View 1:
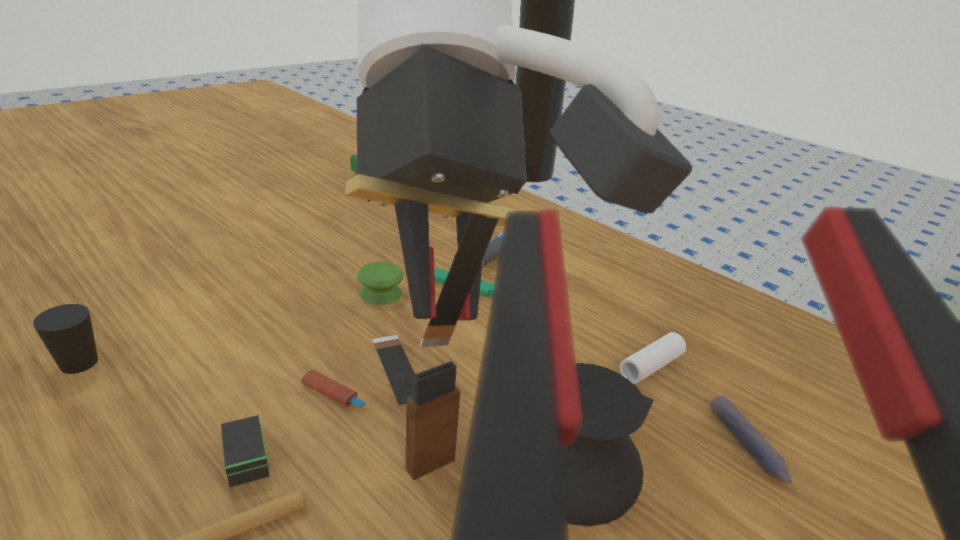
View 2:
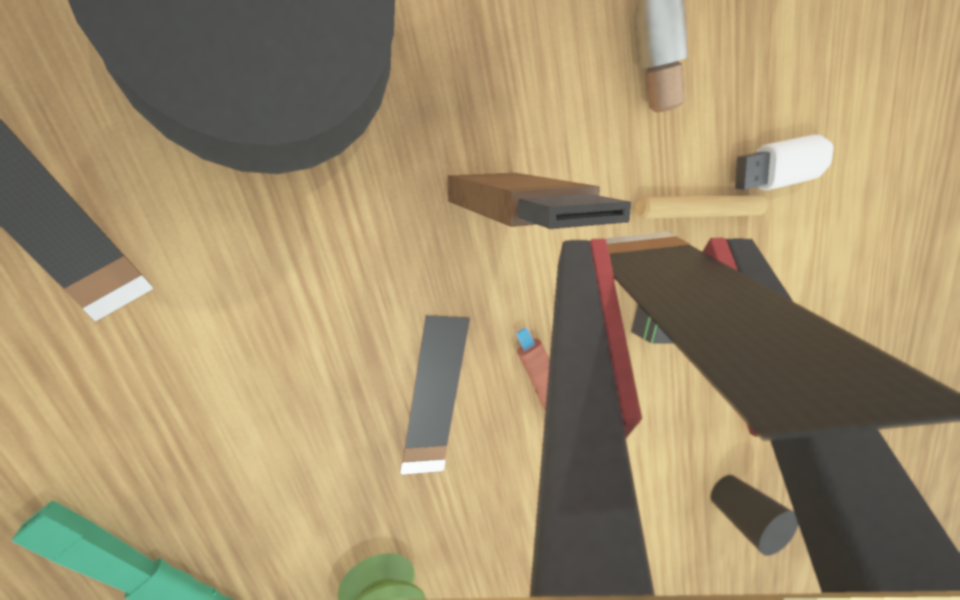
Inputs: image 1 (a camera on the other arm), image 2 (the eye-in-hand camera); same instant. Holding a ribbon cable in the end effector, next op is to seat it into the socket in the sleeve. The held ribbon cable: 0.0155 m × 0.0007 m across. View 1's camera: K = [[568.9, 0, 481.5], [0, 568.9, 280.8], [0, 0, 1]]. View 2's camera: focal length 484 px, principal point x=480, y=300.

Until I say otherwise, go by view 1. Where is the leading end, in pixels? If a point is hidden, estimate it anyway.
x=433, y=345
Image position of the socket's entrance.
x=435, y=370
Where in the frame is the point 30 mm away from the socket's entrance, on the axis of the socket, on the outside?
x=437, y=313
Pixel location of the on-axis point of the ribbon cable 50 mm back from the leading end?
x=477, y=237
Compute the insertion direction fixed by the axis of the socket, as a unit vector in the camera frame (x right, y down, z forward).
[-0.08, 0.84, 0.53]
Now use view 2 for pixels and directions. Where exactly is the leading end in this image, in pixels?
x=624, y=238
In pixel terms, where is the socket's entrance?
x=591, y=215
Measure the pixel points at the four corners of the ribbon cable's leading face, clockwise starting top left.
x=582, y=240, x=667, y=231, x=667, y=235, x=582, y=244
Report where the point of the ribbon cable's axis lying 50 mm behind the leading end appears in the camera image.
x=797, y=366
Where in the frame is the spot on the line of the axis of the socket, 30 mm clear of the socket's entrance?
x=706, y=245
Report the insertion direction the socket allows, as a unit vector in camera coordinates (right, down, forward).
[-0.37, -0.30, 0.88]
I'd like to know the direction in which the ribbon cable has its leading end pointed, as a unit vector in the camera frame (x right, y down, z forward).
[-0.01, -0.34, 0.94]
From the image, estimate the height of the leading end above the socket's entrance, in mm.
12 mm
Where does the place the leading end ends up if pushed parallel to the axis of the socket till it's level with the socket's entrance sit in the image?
x=588, y=227
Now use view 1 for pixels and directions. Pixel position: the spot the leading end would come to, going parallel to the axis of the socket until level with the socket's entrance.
x=432, y=367
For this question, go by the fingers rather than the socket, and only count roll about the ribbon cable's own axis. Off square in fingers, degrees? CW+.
-6°
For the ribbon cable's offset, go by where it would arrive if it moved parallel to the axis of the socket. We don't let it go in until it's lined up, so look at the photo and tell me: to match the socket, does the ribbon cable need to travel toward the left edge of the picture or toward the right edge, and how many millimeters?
Toward the right edge, 1 mm
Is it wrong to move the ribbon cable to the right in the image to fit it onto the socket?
No
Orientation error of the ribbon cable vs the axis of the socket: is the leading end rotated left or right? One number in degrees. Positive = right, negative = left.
-17
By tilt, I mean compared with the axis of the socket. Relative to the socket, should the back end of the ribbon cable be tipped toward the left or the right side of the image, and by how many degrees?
Toward the left side, 17 degrees
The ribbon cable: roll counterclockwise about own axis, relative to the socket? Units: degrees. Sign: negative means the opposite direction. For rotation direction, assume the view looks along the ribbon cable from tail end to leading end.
+6
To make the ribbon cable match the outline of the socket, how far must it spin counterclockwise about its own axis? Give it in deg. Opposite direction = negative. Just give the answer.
-6
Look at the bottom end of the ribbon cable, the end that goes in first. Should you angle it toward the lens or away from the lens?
away
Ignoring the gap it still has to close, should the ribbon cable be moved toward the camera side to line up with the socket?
Yes
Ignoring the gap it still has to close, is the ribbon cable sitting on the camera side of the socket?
No
